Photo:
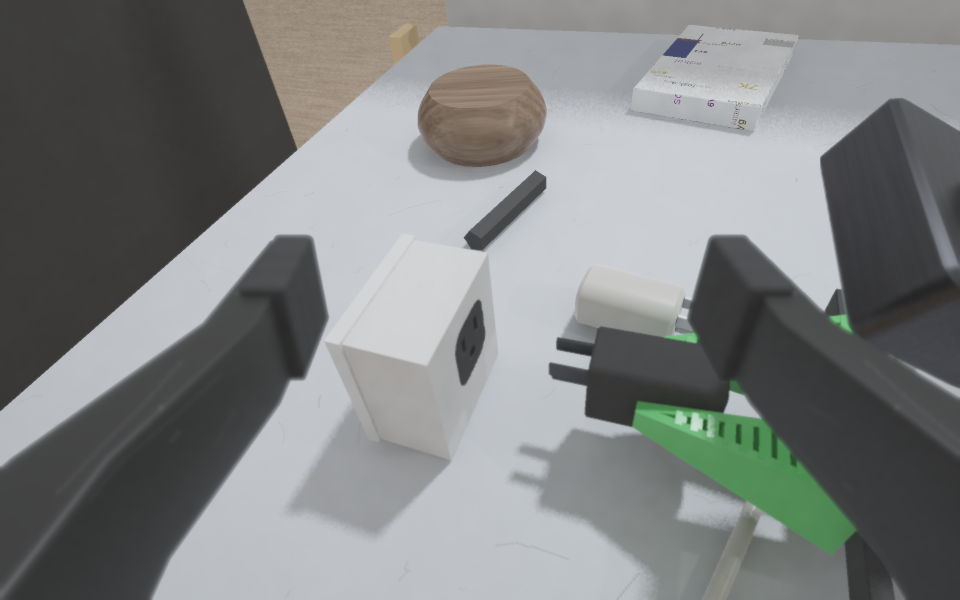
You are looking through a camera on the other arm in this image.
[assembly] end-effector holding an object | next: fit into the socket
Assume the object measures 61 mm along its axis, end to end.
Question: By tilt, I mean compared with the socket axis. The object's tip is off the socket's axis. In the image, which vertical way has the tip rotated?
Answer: Down
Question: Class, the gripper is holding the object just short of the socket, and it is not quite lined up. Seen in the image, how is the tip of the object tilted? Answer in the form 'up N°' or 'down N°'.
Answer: down 2°
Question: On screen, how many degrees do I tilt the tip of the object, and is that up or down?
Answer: 2°, up
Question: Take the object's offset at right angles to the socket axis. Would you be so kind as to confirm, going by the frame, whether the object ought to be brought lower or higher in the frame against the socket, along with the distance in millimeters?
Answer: Higher, 0.9 mm
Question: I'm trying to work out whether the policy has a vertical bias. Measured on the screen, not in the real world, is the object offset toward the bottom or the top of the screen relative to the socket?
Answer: Bottom
